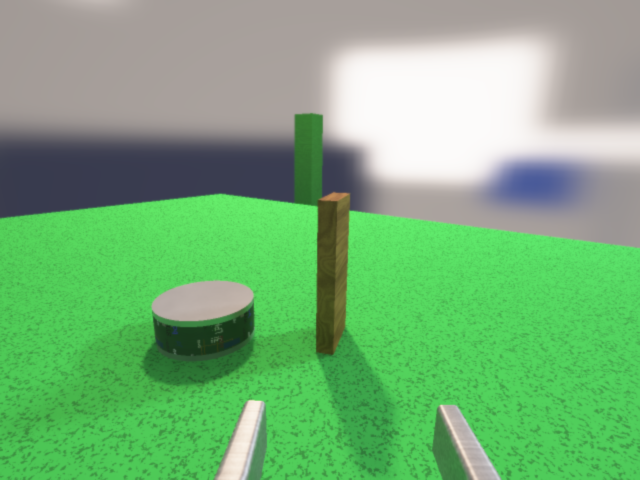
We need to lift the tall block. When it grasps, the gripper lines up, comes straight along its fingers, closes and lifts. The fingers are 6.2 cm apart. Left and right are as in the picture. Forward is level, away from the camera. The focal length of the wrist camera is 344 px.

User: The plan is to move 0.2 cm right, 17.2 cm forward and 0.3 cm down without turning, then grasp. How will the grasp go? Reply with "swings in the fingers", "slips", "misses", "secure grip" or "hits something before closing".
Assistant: secure grip

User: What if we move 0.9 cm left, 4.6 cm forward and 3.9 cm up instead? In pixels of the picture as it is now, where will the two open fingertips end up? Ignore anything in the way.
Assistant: [259, 281] and [391, 283]

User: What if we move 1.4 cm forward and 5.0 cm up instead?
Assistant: [268, 285] and [435, 288]
